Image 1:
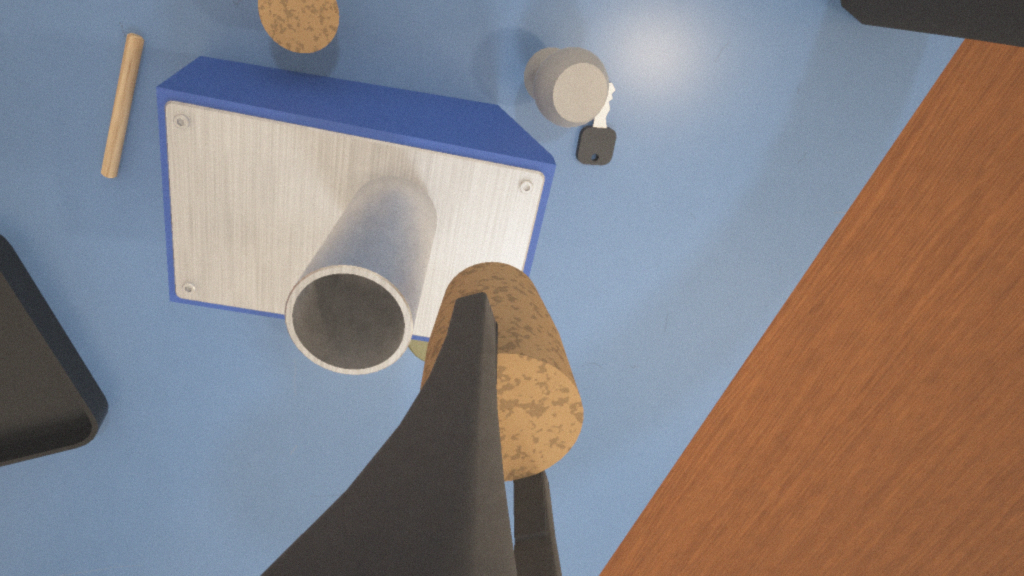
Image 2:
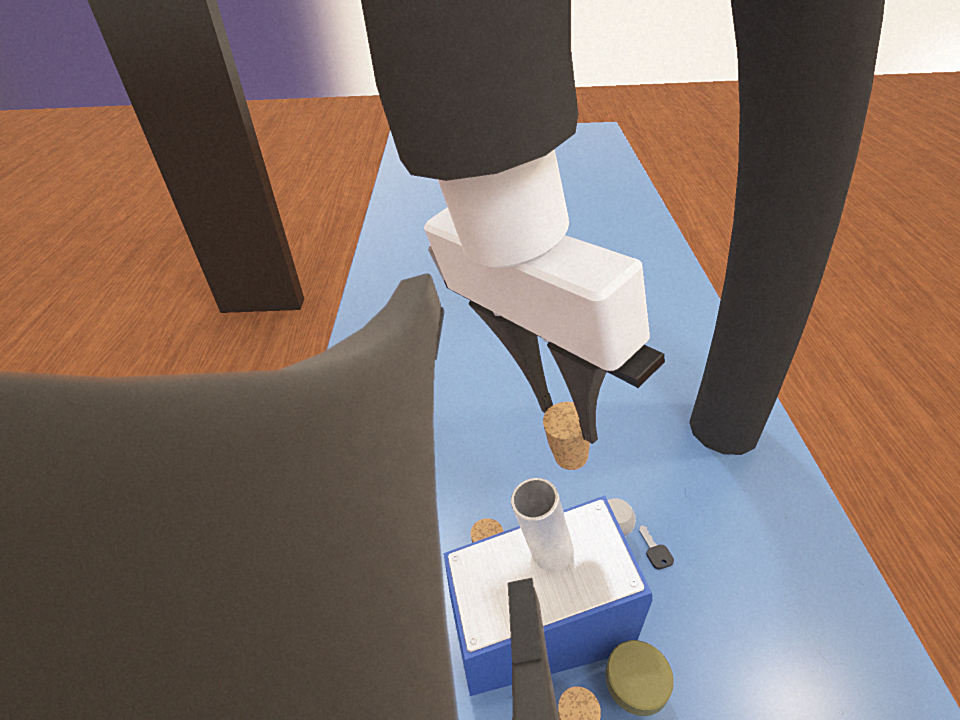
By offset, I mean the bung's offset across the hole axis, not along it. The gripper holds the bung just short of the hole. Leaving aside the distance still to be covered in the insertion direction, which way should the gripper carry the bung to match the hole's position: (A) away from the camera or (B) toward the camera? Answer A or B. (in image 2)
B
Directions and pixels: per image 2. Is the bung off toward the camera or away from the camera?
away from the camera
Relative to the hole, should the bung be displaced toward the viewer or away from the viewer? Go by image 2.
Toward the viewer
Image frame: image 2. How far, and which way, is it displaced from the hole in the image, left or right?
28.8 mm right
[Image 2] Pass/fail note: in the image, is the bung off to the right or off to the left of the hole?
Off to the right
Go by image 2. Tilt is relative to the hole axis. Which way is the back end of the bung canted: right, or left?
It's canted right.
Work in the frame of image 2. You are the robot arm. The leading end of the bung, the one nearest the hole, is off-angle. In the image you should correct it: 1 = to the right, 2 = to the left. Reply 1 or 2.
1
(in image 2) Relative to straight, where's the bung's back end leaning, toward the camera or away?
It's leaning toward the camera.
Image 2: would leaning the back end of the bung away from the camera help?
yes
